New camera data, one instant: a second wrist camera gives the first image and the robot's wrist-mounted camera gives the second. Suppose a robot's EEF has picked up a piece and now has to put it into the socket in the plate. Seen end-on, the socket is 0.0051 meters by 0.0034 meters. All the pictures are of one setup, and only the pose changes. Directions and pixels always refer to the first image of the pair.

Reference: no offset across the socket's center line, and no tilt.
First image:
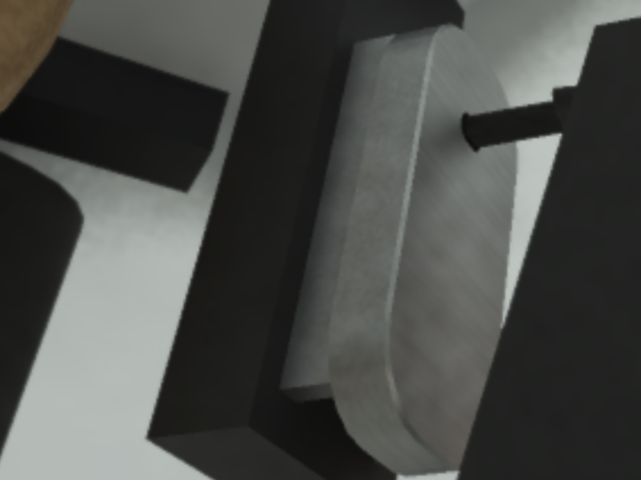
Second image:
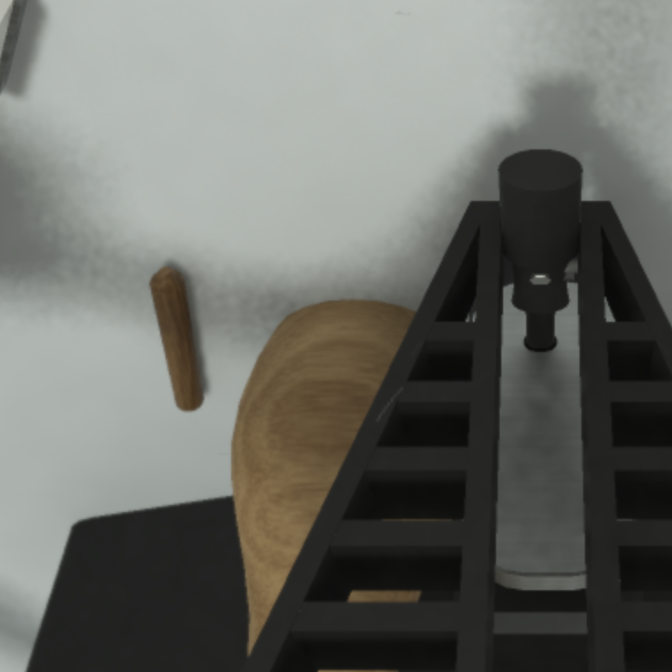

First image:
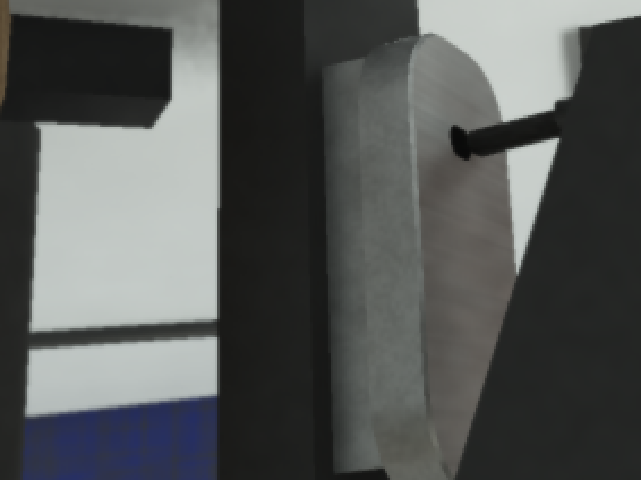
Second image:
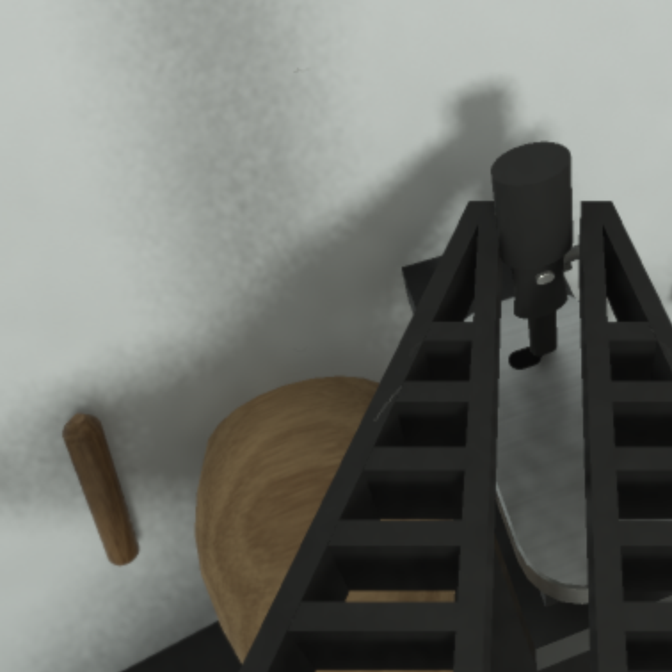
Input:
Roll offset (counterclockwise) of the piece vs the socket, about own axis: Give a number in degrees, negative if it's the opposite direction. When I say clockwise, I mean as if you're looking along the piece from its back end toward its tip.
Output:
3
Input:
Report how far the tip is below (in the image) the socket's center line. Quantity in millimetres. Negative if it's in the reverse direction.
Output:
0.5
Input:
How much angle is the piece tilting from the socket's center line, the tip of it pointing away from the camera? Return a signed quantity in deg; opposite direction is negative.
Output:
0
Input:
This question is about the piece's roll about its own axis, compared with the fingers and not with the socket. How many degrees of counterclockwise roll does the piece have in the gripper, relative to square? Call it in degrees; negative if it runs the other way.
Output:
23
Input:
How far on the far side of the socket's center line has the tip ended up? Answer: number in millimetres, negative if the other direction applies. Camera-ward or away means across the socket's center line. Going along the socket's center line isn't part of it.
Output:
3.5
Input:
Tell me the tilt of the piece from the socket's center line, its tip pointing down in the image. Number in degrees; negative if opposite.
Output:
3
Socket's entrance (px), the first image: (460, 142)

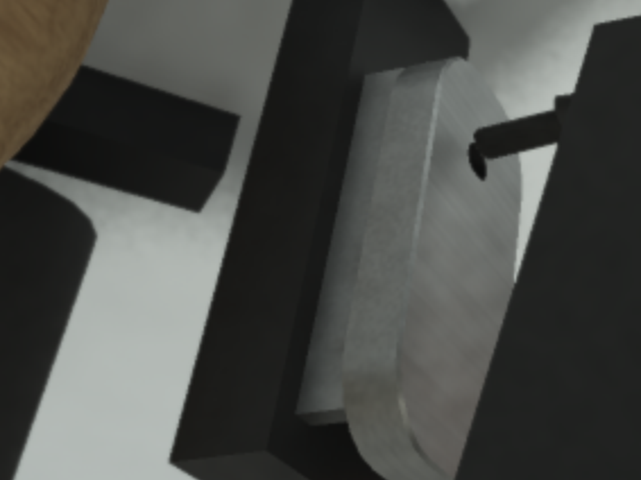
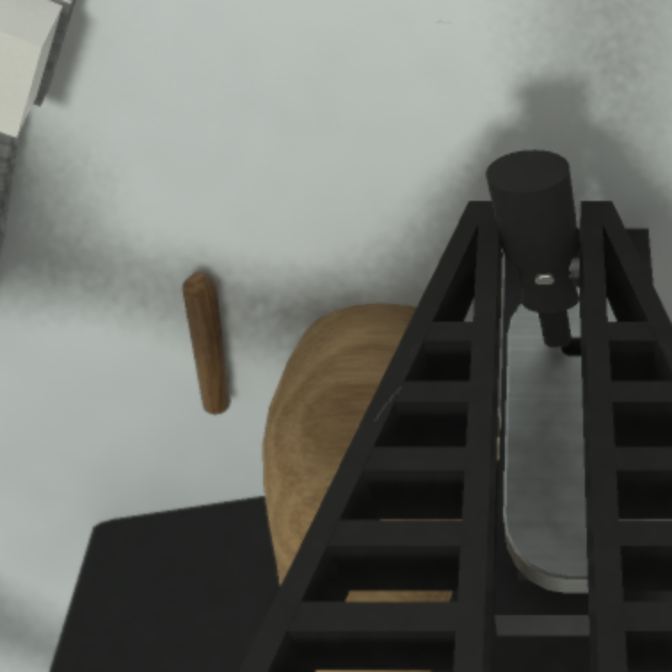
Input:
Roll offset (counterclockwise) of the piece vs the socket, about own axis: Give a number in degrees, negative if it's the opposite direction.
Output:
0
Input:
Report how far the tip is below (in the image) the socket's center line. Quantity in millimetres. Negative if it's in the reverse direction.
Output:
-1.9
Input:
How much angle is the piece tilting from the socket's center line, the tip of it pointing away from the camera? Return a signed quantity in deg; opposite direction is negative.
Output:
5
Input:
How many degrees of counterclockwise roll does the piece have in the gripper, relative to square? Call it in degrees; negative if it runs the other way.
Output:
0
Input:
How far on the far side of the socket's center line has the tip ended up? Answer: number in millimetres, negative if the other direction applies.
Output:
-2.6
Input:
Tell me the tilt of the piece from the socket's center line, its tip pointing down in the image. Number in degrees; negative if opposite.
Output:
4
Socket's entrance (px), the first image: (477, 161)
